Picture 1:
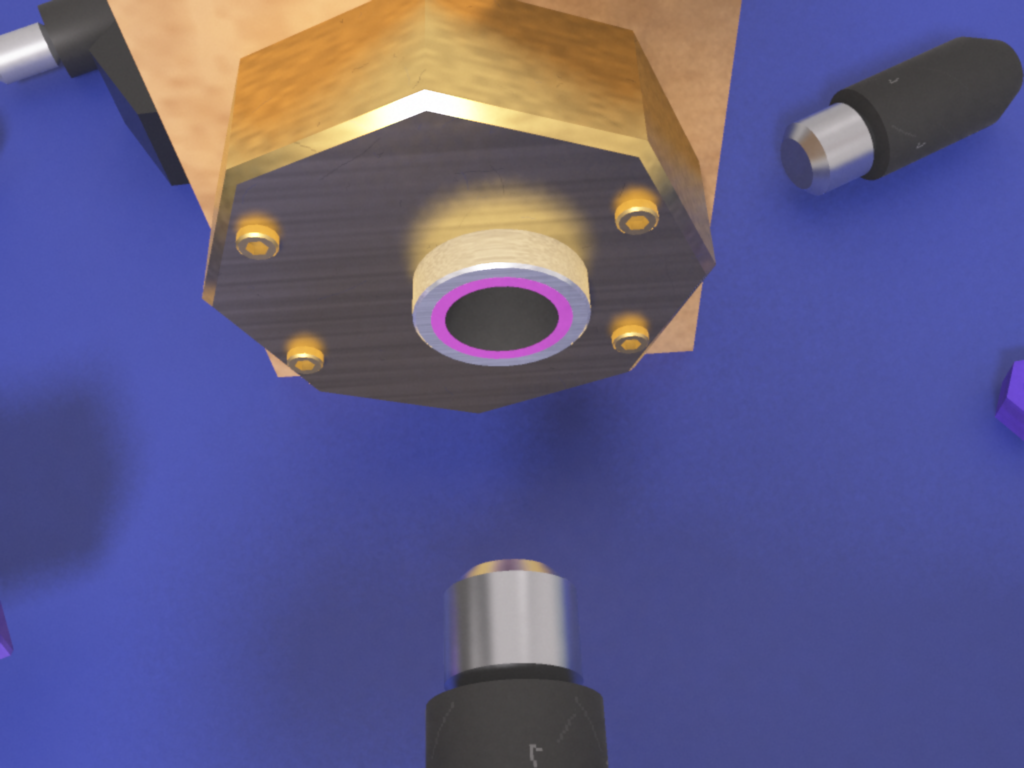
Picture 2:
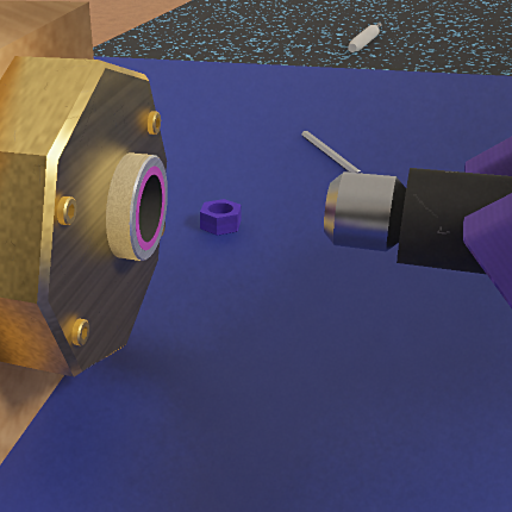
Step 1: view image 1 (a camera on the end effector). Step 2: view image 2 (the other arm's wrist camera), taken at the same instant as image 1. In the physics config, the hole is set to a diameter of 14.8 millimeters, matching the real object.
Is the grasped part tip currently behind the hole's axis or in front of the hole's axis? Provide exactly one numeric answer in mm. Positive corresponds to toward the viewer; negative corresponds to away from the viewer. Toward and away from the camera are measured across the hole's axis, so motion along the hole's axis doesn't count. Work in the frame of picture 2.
2.2
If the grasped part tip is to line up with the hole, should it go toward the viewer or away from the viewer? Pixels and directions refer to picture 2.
away
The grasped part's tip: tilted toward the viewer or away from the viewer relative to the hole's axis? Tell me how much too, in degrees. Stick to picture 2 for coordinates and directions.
0.1 deg toward
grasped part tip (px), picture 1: (509,577)
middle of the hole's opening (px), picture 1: (501,320)
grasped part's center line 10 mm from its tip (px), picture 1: (513,667)
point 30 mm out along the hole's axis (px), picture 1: (510,532)
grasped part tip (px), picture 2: (328,207)
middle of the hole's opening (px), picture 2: (150,208)
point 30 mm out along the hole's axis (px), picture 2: (289,224)
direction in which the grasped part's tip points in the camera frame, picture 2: [-0.92, -0.13, 0.36]
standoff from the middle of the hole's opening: 37.4 mm
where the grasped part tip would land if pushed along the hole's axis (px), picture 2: (149,188)
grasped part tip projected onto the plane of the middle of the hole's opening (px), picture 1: (499,298)
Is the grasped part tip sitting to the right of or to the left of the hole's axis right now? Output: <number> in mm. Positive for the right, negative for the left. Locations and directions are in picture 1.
-0.3
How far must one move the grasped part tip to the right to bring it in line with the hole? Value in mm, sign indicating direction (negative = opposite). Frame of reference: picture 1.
0.3
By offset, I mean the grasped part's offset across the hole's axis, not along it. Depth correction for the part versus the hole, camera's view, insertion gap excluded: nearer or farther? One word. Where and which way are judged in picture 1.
farther
